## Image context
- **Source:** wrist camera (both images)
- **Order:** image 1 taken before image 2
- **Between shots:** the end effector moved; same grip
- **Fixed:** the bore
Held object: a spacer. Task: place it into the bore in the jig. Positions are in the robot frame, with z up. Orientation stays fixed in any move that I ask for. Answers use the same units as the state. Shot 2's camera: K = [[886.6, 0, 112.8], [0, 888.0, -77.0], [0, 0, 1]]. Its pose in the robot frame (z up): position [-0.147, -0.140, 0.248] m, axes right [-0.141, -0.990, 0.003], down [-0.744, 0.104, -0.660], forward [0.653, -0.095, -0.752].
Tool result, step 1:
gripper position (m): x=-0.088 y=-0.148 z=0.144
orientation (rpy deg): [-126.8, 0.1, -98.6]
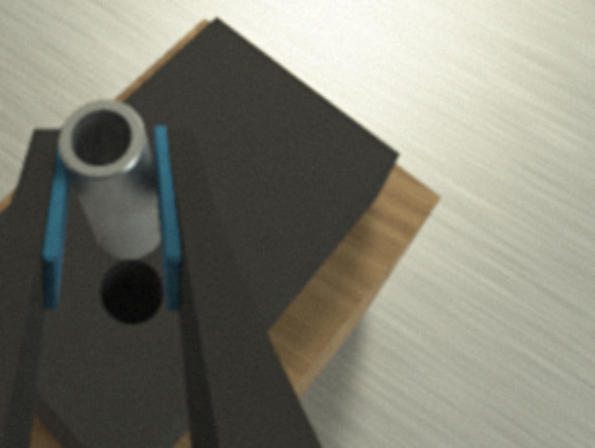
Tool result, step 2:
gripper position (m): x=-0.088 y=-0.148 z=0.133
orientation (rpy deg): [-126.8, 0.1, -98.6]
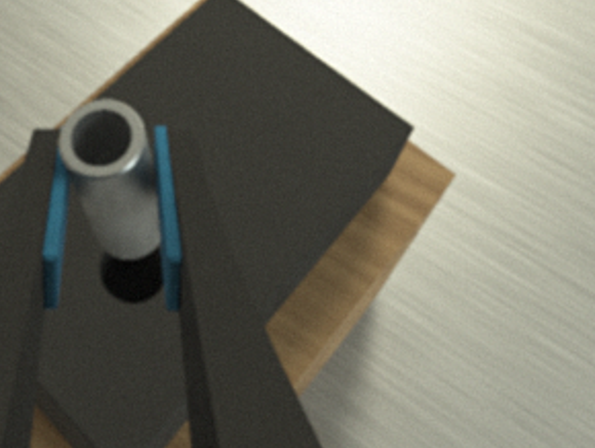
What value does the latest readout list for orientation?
[-126.8, 0.1, -98.6]
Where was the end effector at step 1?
x=-0.088 y=-0.148 z=0.144
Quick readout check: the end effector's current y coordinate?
-0.148 m
